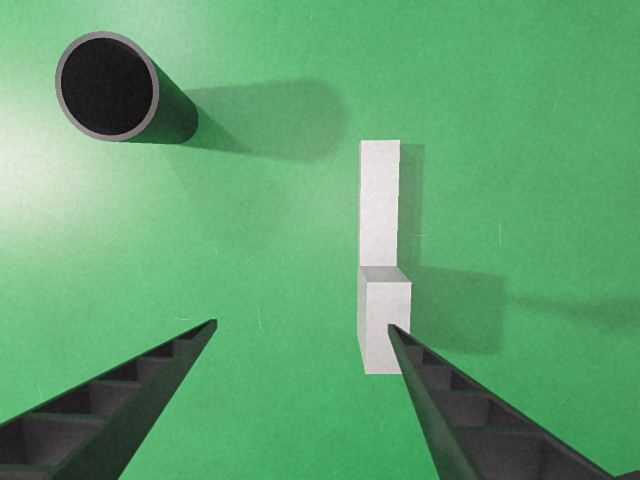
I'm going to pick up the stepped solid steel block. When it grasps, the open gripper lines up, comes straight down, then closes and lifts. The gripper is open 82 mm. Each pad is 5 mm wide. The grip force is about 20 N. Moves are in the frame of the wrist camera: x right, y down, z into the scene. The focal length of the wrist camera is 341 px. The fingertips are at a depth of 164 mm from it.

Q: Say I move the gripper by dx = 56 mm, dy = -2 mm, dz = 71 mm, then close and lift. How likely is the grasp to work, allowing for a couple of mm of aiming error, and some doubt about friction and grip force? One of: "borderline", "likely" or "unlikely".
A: borderline
